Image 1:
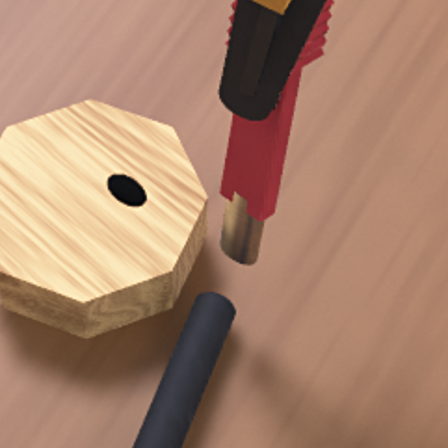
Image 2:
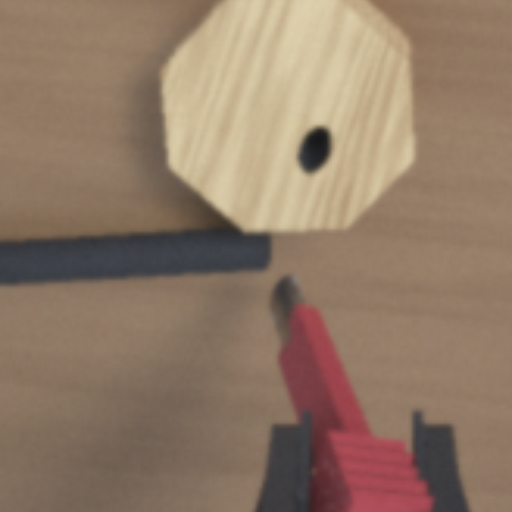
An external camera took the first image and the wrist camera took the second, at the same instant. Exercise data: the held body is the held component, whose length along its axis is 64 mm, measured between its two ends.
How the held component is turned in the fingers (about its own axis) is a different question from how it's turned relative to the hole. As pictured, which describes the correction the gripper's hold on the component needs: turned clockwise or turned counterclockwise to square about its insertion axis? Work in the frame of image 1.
It needs to be turned counterclockwise.
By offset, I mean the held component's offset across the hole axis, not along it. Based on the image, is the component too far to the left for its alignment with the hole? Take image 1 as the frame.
No
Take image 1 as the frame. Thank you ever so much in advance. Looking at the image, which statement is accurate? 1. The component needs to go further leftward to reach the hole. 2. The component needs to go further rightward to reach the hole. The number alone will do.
1
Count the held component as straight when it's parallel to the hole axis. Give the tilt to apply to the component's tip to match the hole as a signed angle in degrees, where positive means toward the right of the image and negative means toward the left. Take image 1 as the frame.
+7°
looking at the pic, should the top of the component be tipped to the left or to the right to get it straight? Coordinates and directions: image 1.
left
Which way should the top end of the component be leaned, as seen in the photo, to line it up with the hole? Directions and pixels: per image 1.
Left
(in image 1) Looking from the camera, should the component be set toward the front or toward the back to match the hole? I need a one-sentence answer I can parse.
It should be set toward the back.
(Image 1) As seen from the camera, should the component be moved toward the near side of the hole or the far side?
far
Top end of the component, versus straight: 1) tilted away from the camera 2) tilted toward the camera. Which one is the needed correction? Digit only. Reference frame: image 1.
2
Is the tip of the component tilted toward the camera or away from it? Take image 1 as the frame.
toward
